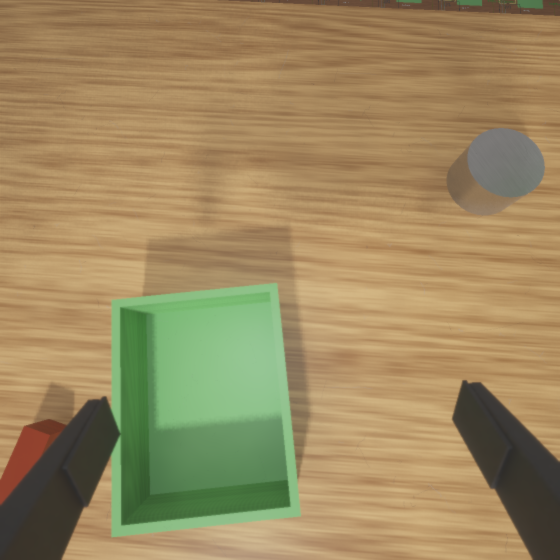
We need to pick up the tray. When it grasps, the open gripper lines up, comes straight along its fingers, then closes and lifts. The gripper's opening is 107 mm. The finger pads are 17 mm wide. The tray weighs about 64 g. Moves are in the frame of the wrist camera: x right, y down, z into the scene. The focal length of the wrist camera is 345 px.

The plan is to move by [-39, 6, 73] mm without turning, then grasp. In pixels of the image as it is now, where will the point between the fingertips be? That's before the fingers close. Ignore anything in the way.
[208, 368]

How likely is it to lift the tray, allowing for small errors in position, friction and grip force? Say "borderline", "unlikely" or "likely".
likely

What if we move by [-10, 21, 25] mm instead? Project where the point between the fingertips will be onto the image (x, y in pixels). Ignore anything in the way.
[259, 436]

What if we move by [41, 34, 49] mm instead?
[374, 443]

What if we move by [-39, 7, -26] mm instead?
[122, 478]

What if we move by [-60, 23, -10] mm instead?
[74, 499]
